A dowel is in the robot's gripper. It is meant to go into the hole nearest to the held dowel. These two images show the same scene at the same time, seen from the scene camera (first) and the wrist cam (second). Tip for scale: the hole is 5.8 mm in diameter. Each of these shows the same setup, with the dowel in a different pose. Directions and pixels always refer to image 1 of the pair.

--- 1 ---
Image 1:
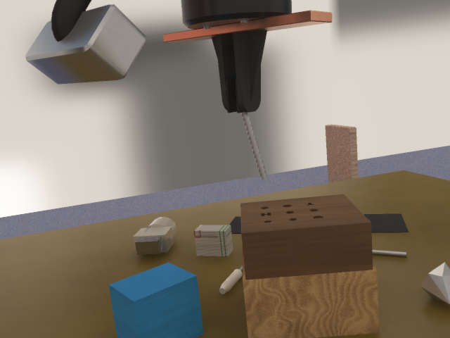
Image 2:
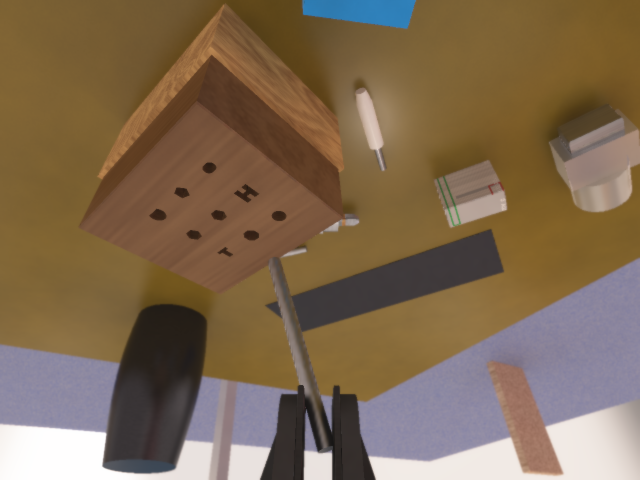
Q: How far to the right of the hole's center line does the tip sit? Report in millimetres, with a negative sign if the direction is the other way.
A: +1.7
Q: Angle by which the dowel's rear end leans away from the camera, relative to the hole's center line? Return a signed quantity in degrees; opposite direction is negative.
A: +8
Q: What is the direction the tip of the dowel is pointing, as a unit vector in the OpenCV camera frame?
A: [0.29, 0.96, 0.03]

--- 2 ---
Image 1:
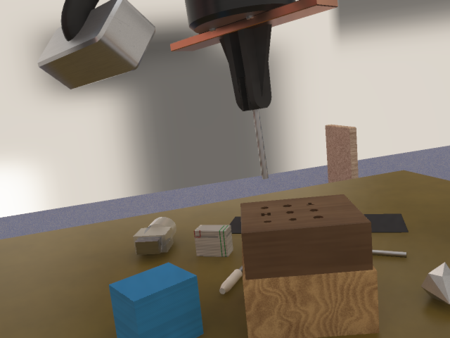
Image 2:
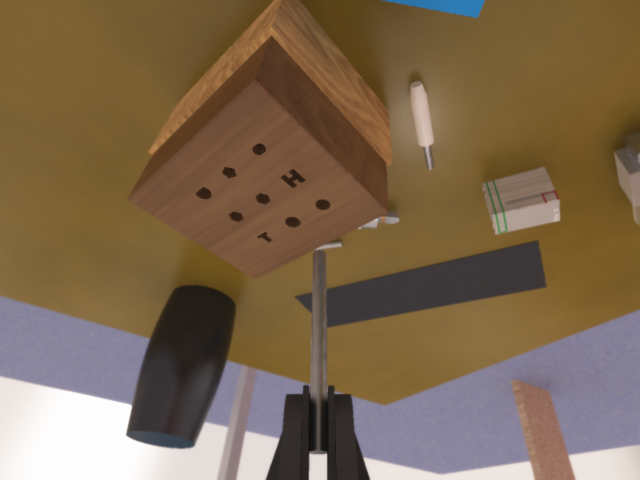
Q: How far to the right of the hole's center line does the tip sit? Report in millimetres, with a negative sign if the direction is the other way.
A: +2.4
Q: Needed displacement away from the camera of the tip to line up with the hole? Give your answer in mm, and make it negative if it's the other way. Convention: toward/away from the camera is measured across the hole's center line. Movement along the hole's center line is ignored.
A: -3.6
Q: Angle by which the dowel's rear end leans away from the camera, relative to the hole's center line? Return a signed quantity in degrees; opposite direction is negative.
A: +3
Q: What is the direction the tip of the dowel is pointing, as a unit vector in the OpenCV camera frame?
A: [0.15, 0.98, 0.14]
